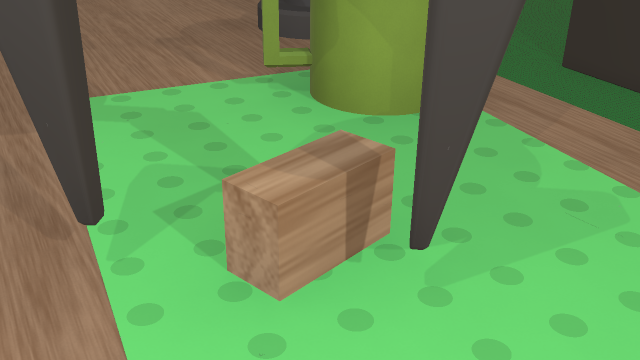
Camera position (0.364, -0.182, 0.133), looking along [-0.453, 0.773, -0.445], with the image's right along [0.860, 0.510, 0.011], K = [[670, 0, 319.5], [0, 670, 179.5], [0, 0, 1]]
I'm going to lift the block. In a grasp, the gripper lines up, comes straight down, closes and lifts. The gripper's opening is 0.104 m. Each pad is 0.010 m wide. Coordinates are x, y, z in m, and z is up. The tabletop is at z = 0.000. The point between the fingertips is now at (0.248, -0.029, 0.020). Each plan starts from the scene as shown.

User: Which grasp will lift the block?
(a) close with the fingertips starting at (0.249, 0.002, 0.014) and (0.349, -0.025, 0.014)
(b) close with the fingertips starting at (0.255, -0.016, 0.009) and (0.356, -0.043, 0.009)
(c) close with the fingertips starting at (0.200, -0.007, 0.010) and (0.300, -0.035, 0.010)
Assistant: (c)

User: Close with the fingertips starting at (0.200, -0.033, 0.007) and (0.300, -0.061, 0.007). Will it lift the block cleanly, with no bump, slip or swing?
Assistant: No

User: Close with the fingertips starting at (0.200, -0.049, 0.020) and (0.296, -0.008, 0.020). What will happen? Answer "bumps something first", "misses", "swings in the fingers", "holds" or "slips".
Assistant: slips

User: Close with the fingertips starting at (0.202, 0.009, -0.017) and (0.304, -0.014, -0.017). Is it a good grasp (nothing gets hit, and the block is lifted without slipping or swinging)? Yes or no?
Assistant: No
